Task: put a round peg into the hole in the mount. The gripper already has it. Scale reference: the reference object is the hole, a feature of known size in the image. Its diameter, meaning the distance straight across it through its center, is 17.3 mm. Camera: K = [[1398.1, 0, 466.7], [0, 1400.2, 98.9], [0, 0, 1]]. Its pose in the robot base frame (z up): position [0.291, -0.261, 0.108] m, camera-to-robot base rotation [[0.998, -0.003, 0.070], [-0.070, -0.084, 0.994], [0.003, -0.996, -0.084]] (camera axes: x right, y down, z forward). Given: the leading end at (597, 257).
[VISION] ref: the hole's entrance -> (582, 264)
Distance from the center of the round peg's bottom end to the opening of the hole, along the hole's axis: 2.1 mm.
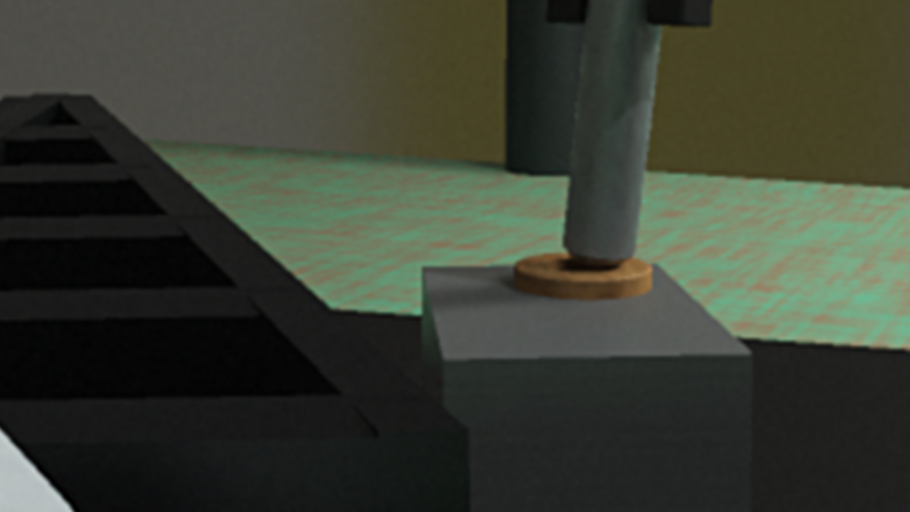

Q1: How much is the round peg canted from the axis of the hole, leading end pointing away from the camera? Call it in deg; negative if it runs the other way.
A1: +4.1
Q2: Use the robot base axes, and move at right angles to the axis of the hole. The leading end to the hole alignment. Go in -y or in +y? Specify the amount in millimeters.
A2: Hard to tell from this view: probably between 1.0 mm -y and 9.0 mm +y. I'd look again from closer, or from another side.
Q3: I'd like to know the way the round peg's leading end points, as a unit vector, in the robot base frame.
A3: [-0.08, 0.08, -0.99]
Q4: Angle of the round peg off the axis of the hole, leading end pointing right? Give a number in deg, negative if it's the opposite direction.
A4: -5.5
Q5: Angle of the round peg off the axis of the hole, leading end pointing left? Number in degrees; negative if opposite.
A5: +5.5
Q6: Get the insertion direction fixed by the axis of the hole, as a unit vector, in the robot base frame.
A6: [0.00, 0.00, -1.00]
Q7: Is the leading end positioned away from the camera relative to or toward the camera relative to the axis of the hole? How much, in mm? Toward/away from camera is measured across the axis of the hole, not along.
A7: Unclear from this view: probably between 8.0 mm toward and 4.0 mm away. A closer look or another angle would help.
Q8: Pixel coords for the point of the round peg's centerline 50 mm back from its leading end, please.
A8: (622, 37)
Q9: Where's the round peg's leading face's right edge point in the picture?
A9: (625, 260)
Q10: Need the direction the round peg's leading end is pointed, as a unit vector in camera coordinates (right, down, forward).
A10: [-0.09, 0.98, 0.16]
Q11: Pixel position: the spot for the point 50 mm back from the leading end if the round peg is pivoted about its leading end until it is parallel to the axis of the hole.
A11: (600, 35)
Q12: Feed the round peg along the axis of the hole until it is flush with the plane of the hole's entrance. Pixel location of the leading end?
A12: (597, 266)
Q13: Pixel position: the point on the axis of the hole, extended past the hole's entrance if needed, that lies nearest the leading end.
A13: (582, 255)
